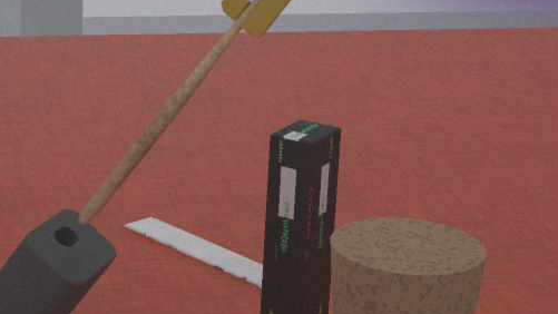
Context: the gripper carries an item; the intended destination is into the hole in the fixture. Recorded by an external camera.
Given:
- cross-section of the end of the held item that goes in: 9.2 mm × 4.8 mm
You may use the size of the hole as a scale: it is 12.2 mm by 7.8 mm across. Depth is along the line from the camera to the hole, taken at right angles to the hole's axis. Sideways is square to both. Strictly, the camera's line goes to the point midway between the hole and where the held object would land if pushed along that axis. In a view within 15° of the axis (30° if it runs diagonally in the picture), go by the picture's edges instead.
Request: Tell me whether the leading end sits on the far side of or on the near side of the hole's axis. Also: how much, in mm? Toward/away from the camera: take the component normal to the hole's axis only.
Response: near side, 0.3 mm

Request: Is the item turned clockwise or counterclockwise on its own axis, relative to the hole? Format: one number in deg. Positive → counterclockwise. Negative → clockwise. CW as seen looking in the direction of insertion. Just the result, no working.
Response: 0.0

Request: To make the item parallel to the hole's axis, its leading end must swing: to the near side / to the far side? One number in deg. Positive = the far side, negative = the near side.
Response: +0.1
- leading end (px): (83,220)
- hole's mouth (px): (66,236)
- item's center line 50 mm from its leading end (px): (162,121)
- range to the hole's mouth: 53.7 cm
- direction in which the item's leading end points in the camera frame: [-0.54, 0.71, 0.44]
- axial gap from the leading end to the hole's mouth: 9.8 mm
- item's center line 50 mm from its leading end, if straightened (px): (161,121)
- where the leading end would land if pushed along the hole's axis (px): (69,239)
